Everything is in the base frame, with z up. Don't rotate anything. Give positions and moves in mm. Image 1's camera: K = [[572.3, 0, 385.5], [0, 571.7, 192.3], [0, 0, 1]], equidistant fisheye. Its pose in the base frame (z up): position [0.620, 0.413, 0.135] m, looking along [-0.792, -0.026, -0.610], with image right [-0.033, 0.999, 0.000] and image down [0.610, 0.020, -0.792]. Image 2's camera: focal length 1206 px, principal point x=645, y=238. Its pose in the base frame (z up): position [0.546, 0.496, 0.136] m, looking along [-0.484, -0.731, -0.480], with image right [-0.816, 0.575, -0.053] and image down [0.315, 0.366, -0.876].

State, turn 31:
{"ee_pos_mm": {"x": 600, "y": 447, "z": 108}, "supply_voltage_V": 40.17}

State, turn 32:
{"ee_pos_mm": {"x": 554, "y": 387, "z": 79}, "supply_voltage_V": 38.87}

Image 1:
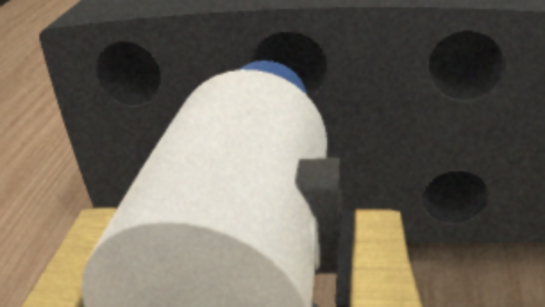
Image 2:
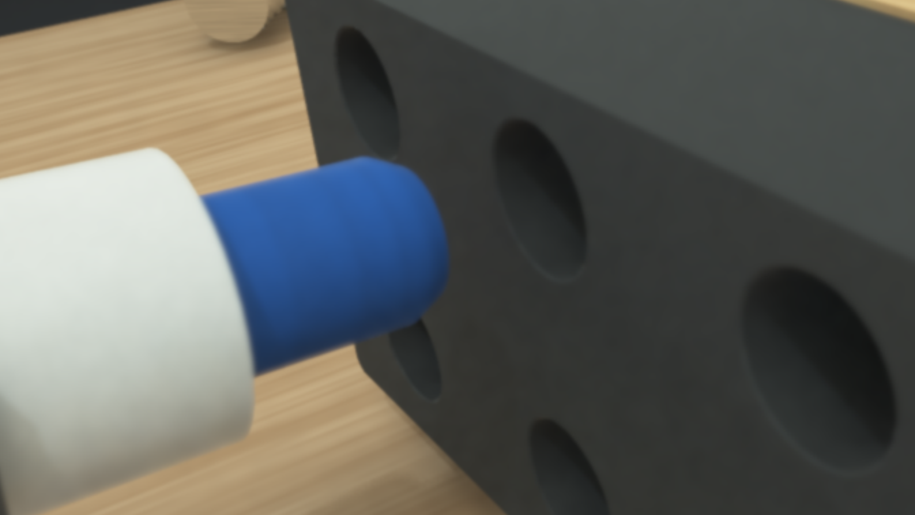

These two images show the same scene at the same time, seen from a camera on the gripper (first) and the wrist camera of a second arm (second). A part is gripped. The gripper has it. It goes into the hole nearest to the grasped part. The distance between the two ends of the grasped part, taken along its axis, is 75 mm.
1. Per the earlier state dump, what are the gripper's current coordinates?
{"x": 554, "y": 387, "z": 79}
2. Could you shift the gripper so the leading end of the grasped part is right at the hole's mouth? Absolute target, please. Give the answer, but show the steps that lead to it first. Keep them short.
Now at {"x": 554, "y": 387, "z": 79}
Move by {"x": -15, "y": 2, "z": 0}
x: 554 - 15 = 539
y: 387 + 2 = 389
z: 79 + 0 = 79
Answer: {"x": 539, "y": 389, "z": 79}
